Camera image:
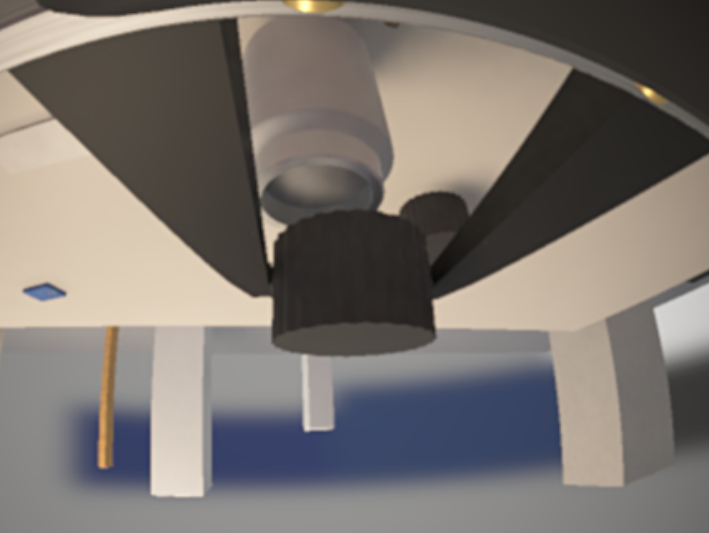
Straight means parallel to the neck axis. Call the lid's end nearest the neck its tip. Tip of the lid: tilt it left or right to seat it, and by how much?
Left by 2°
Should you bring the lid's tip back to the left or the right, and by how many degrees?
The left, 2°
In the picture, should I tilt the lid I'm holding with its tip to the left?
Yes
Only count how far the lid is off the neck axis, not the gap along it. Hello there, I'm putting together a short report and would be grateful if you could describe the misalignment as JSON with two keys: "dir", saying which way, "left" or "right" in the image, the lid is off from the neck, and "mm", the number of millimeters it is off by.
{"dir": "right", "mm": 9.3}
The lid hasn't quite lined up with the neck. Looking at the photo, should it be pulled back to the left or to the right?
It should be pulled back to the left.
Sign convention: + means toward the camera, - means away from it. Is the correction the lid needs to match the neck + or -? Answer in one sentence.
The correction is +.
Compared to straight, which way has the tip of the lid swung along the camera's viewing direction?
Toward the camera
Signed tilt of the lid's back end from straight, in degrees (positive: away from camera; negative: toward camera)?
+3°
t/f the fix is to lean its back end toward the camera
true
